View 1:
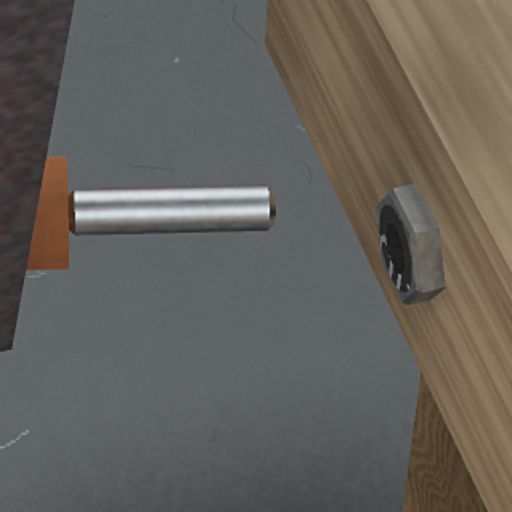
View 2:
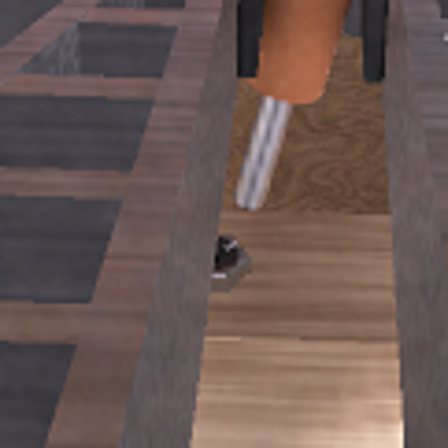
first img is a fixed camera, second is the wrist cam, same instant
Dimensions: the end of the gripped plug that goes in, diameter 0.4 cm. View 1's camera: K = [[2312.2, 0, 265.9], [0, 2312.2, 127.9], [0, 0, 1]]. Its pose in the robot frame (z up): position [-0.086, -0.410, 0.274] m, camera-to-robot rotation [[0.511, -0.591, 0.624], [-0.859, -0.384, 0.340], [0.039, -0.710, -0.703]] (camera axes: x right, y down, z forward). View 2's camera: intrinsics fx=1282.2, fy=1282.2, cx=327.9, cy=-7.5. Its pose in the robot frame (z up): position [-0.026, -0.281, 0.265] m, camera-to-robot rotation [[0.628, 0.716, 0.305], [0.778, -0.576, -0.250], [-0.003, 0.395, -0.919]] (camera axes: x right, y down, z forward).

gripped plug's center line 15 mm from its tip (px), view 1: (102, 211)
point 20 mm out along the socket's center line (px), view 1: (177, 296)
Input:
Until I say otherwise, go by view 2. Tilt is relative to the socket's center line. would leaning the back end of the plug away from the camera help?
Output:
yes
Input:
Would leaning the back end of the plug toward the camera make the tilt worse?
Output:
Yes
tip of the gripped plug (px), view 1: (274, 207)
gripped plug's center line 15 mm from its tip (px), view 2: (277, 102)
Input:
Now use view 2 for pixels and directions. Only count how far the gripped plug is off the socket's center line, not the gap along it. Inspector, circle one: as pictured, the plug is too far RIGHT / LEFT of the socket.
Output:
Right
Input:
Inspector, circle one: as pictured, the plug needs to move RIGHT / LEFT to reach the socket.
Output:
Left
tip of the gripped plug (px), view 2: (247, 203)
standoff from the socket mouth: 9.7 mm
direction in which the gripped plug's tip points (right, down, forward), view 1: [0.99, -0.02, 0.10]
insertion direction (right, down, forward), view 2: [-0.04, 0.92, 0.39]
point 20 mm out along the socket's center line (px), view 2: (208, 119)
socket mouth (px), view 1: (395, 248)
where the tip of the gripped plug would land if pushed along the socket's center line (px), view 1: (378, 185)
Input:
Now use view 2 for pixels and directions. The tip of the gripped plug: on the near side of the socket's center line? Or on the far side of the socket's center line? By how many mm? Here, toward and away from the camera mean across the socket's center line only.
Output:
3.2 mm to the near side
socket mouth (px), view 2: (209, 253)
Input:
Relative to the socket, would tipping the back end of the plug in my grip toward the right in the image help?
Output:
No
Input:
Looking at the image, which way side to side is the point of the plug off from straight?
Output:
Left
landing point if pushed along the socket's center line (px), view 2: (246, 267)
